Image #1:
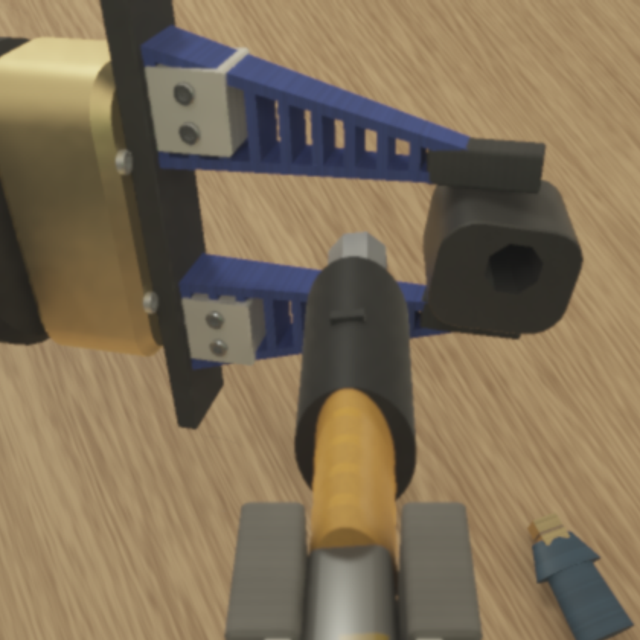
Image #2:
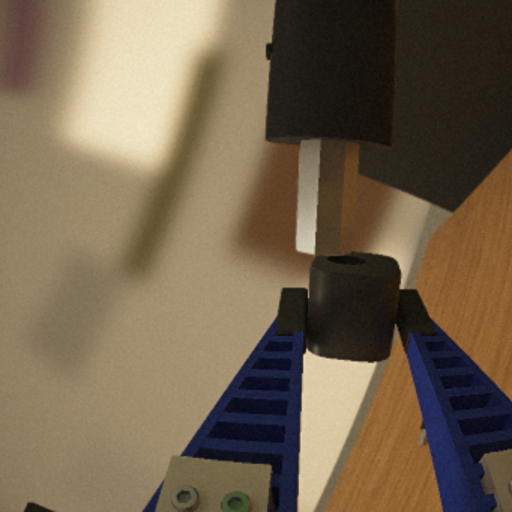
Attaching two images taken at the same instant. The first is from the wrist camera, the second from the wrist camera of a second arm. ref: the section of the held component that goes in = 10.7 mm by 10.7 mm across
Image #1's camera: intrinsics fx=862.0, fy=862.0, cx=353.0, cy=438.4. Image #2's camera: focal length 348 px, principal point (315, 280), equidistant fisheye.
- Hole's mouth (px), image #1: (513, 269)
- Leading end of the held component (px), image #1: (358, 257)
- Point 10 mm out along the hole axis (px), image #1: (520, 296)
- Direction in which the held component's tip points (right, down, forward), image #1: [0.01, -0.67, 0.75]
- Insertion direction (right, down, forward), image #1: [0.01, -0.67, 0.75]
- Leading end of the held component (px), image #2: (323, 250)
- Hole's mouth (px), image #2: (346, 259)
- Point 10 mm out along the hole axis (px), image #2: (349, 225)
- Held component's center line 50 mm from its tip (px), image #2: (336, 7)
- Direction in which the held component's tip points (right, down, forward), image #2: [-0.05, 0.96, 0.28]
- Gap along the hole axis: 9 mm
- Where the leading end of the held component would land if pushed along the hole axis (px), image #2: (320, 292)
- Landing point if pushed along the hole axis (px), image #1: (358, 234)
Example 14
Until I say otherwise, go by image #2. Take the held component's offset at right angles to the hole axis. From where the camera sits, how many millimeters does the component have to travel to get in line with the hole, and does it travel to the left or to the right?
6 mm, to the right
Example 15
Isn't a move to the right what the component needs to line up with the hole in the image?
Yes
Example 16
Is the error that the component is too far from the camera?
No
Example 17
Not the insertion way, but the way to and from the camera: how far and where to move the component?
32 mm farther from the camera
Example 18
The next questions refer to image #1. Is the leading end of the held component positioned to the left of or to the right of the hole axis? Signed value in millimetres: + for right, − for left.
-30
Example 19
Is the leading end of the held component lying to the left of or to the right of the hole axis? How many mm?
Left, 30 mm
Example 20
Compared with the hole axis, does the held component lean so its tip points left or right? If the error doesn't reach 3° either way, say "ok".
ok
